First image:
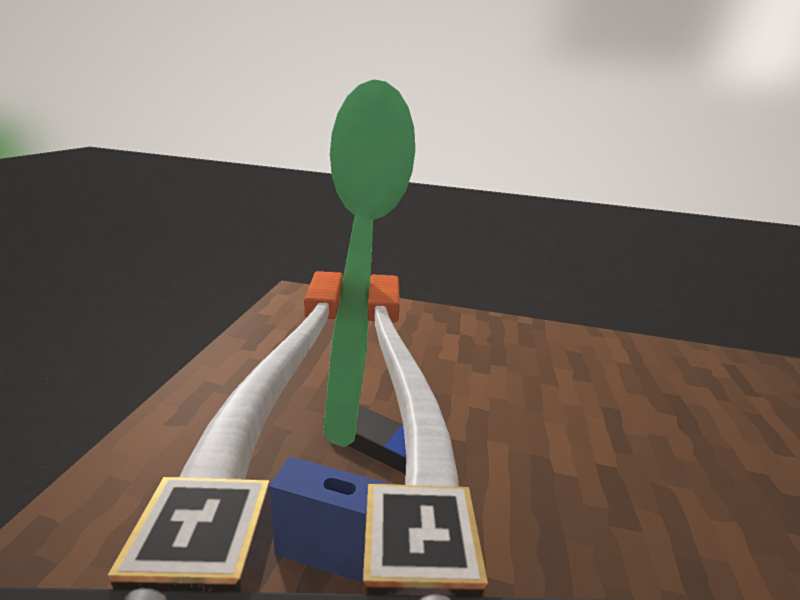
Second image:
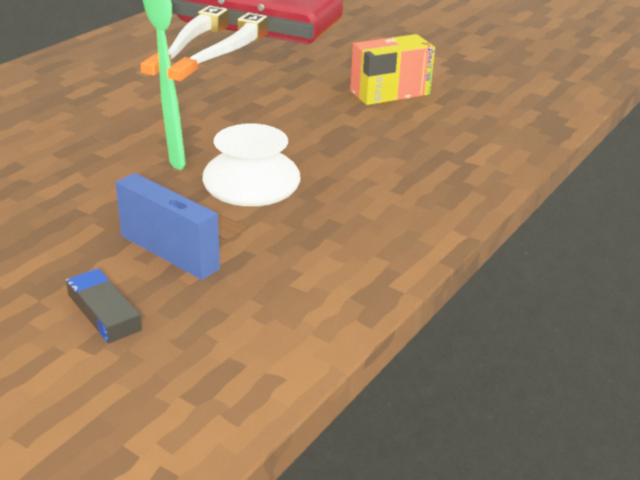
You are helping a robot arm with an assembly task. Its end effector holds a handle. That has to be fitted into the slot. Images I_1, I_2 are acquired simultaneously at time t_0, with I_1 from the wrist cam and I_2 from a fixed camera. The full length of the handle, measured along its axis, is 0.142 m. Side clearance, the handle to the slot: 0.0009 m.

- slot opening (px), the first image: (339, 486)
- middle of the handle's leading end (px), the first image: (338, 442)
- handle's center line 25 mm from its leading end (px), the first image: (343, 397)
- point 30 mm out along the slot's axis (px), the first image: (340, 437)
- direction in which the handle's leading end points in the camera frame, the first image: [-0.15, 0.88, 0.45]
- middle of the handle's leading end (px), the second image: (178, 167)
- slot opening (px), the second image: (177, 204)
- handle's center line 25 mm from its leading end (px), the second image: (174, 135)
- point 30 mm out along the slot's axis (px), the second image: (175, 168)
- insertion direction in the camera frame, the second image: [-0.04, 0.83, 0.55]
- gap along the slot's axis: 29.6 mm
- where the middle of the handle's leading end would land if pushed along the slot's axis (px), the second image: (180, 202)
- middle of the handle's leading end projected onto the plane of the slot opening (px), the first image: (337, 490)
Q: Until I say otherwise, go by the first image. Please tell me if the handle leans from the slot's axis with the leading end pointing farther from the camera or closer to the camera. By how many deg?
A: 1° farther
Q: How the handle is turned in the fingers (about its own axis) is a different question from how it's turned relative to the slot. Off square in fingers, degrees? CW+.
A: +18°
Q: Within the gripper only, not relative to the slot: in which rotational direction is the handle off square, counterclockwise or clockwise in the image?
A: Clockwise
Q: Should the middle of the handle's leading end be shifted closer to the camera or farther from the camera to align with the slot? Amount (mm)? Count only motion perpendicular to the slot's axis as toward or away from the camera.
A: 2.5 mm farther
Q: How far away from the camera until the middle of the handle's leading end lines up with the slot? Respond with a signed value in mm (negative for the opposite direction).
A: 2.5
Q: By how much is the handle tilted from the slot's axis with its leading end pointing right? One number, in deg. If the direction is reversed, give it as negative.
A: -4
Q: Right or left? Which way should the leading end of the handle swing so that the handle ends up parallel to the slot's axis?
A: right
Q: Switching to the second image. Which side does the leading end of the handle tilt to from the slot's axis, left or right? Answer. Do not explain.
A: right
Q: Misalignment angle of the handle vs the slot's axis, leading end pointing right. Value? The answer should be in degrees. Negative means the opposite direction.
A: 3
